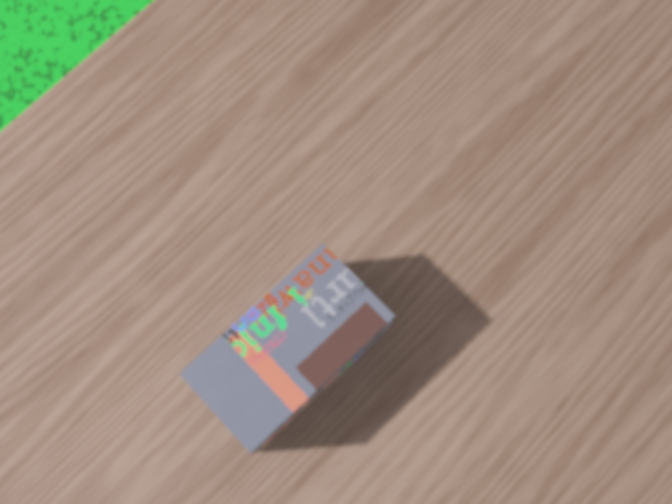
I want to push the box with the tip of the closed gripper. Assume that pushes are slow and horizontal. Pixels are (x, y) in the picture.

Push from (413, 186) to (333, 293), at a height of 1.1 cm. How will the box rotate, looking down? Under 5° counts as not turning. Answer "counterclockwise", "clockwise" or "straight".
straight

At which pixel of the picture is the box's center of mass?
(289, 350)

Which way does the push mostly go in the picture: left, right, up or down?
down
